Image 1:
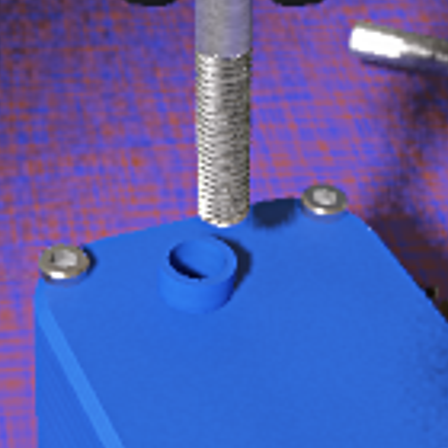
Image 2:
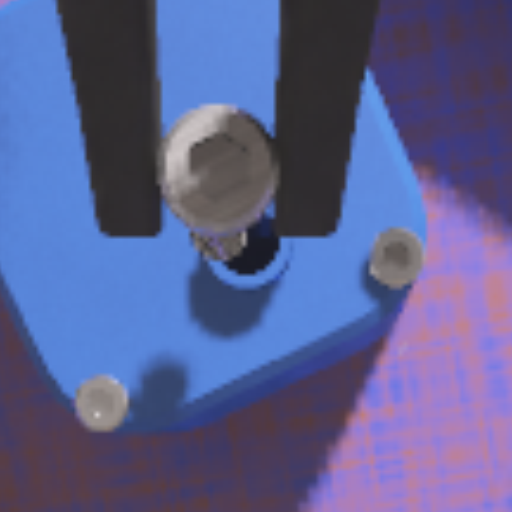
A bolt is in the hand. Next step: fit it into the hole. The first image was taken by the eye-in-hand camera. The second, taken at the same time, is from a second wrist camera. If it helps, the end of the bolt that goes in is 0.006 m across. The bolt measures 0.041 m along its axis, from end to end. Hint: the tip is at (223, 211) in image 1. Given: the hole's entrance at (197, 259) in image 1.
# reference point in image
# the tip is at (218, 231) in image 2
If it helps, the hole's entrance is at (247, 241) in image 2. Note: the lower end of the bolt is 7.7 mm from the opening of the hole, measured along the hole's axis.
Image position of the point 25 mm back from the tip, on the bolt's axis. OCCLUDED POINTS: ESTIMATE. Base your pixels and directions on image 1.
(223, 15)

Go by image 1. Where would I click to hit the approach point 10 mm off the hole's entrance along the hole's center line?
(203, 192)

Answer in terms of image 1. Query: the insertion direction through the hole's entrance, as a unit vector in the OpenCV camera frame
[-0.09, 0.67, 0.74]

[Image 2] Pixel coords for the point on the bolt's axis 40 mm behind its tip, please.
(218, 169)

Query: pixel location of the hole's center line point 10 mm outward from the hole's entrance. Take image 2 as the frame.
(240, 230)

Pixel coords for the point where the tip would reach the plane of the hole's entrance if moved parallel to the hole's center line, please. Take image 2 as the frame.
(224, 240)

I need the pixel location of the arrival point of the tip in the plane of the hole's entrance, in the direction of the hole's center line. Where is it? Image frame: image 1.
(218, 262)

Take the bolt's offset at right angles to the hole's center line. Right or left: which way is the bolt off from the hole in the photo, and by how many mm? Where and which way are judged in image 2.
Left, 2.5 mm

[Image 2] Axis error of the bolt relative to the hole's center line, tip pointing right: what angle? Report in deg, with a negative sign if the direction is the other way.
-5

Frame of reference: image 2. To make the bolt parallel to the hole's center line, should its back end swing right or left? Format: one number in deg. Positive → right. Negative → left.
-5

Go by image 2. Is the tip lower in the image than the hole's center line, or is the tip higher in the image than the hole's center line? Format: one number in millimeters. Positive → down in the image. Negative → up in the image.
-0.2

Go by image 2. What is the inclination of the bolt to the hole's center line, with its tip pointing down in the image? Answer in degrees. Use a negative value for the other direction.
0
